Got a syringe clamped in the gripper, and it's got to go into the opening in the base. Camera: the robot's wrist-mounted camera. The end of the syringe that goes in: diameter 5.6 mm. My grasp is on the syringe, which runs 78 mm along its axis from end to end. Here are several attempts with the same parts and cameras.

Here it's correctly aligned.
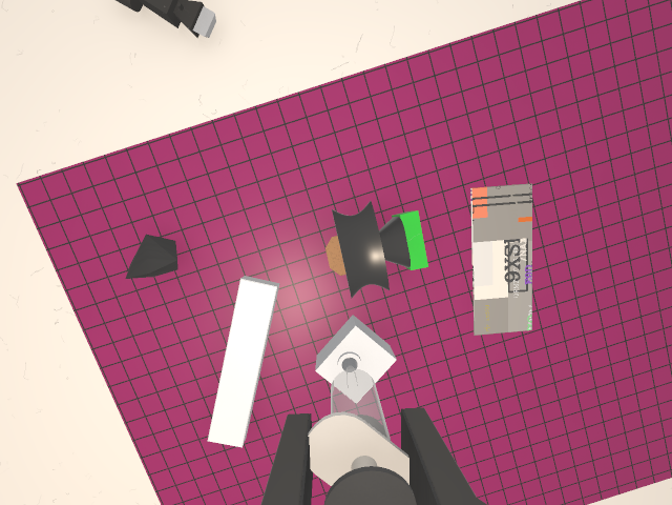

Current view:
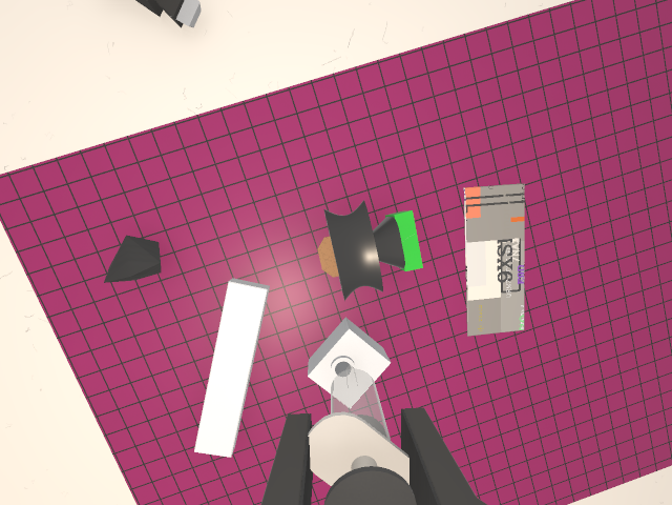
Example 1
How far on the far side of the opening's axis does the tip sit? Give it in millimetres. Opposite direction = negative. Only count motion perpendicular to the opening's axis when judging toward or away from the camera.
1
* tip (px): (350, 369)
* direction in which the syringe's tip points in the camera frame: [-0.03, -0.11, 0.99]
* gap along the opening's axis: 0 mm

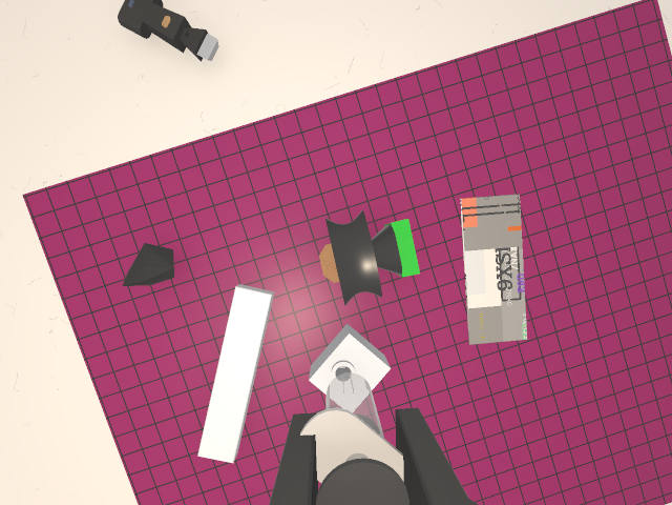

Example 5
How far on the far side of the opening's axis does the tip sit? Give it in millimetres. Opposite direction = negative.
0
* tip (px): (346, 375)
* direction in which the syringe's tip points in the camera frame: [-0.03, -0.04, 1.00]
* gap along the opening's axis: 3 mm

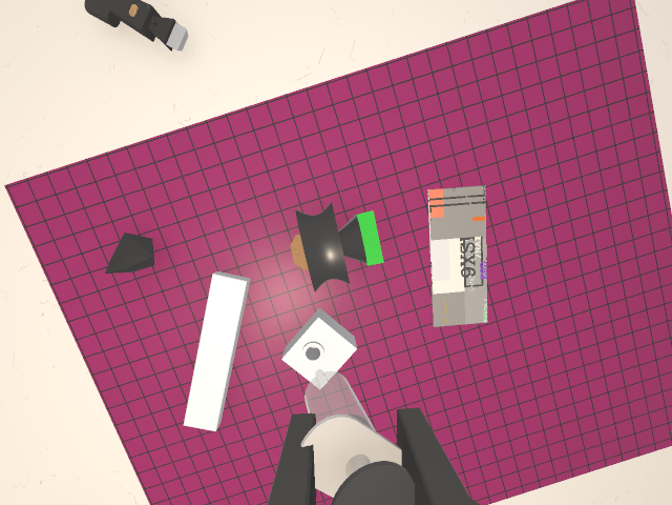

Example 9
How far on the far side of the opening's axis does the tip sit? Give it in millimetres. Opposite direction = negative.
1
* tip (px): (319, 373)
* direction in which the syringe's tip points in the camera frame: [-0.28, -0.09, 0.96]
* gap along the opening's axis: 20 mm

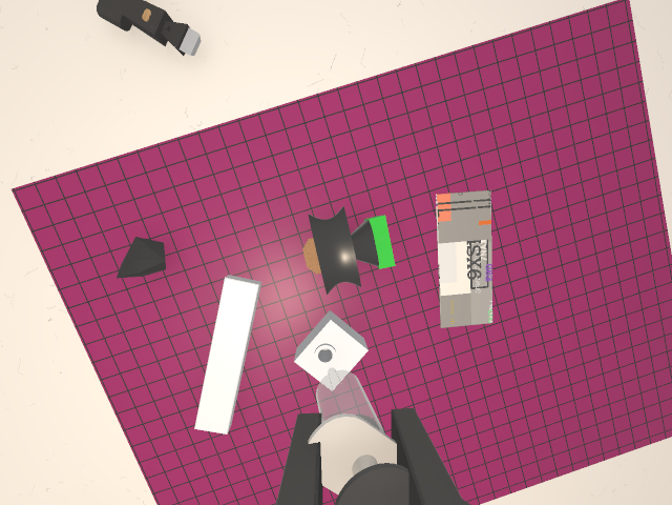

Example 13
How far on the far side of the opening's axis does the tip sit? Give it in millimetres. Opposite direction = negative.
-2
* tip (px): (331, 371)
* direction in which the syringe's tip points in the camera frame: [-0.21, -0.10, 0.97]
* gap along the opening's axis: 22 mm

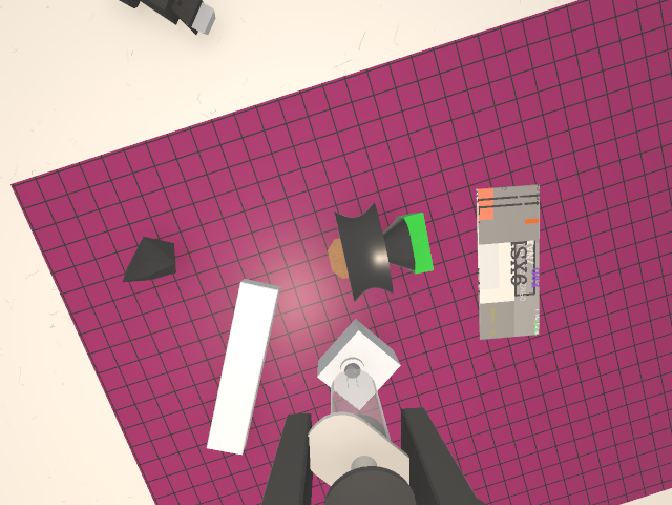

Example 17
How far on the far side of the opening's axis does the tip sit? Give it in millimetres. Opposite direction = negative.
-1
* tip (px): (350, 369)
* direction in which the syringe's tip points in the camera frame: [-0.03, -0.11, 0.99]
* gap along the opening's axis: 0 mm
